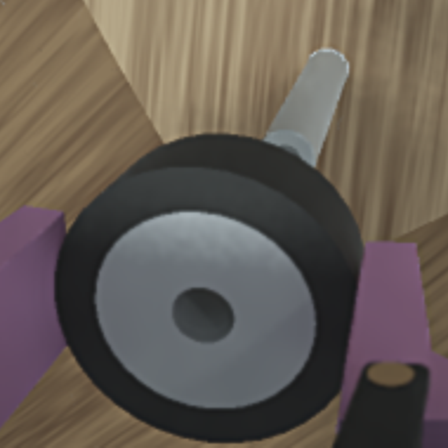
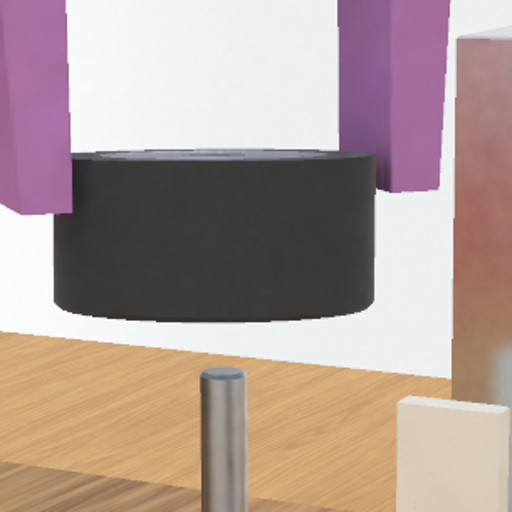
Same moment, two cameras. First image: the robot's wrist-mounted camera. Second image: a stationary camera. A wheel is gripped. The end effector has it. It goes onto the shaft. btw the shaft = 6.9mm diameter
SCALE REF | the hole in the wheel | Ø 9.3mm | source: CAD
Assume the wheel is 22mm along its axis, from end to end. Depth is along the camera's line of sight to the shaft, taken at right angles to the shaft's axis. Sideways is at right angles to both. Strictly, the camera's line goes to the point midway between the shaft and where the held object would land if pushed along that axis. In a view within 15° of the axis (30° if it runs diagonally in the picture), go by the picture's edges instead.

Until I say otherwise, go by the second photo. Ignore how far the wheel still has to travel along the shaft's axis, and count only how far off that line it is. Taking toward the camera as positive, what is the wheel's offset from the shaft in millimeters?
1.0 mm
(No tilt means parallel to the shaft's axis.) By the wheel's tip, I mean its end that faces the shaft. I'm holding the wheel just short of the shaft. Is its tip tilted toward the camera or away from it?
Toward the camera.
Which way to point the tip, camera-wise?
Away from the camera.
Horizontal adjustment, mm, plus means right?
1.4 mm
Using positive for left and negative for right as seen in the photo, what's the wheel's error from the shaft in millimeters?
+1.4 mm
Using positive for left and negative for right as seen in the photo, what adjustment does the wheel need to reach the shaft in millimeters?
-1.4 mm
